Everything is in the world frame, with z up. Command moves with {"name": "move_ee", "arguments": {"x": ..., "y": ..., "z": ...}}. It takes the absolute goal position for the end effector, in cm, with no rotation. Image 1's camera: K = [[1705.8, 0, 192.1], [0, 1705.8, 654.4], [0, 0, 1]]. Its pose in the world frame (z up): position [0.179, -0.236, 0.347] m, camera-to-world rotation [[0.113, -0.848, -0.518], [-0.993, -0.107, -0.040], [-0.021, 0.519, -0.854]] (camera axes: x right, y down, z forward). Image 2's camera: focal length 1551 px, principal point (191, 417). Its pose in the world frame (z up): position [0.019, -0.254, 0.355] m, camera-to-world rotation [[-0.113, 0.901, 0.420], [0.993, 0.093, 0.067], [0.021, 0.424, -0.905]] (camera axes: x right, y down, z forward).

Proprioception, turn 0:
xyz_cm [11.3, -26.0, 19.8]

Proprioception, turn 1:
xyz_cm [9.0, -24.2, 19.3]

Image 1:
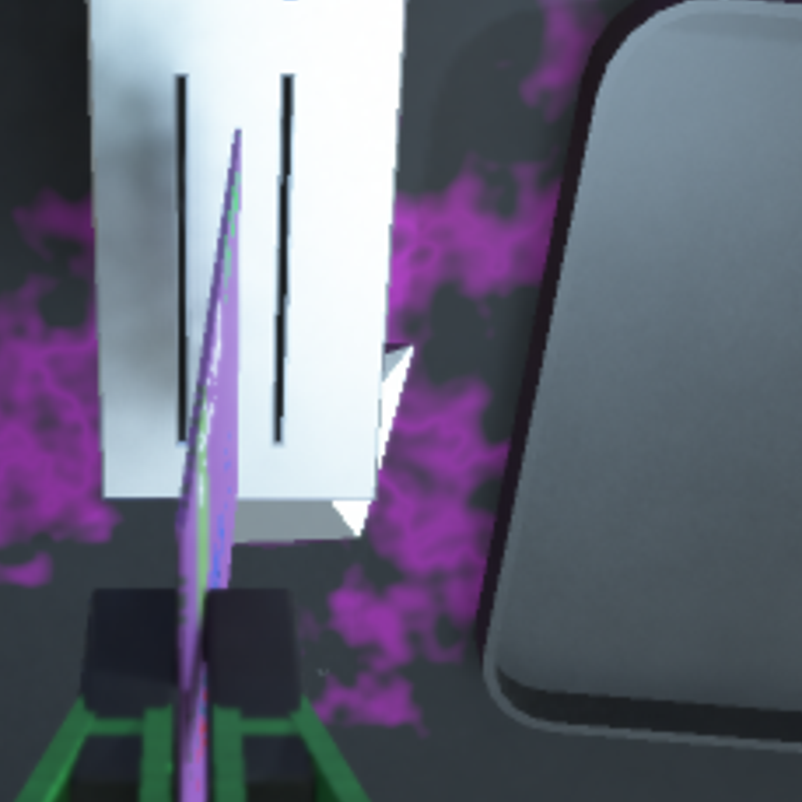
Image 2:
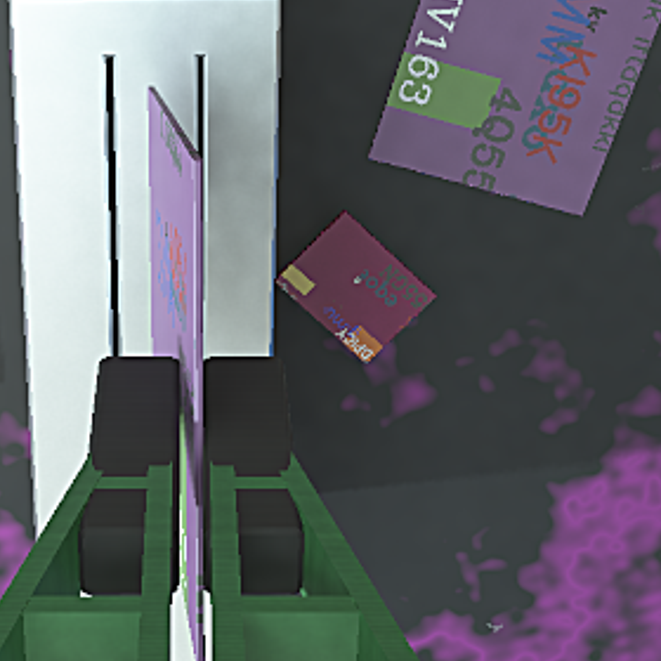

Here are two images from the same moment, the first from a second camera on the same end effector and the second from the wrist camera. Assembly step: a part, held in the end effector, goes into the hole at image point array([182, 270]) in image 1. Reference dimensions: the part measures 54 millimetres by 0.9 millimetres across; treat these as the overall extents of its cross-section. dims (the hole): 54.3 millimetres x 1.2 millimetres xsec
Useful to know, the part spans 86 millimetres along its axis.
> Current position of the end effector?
[9.0, -24.2, 19.3]
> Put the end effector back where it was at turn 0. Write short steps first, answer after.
Now at [9.0, -24.2, 19.3]
Move by [2.3, -1.8, 0.5]
x: 9.0 + 2.3 = 11.3
y: -24.2 - 1.8 = -26.0
z: 19.3 + 0.5 = 19.8
Answer: {"name": "move_ee", "arguments": {"x": 11.3, "y": -26.0, "z": 19.8}}
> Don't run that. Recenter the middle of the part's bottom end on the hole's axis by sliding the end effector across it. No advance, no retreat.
{"name": "move_ee", "arguments": {"x": 8.9, "y": -23.4, "z": 19.3}}
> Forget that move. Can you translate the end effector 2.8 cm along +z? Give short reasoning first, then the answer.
Now at [9.0, -24.2, 19.3]
Move by [0.0, 0.0, 2.8]
x: 9.0 + 0.0 = 9.0
y: -24.2 + 0.0 = -24.2
z: 19.3 + 2.8 = 22.1
Answer: {"name": "move_ee", "arguments": {"x": 9.0, "y": -24.2, "z": 22.1}}
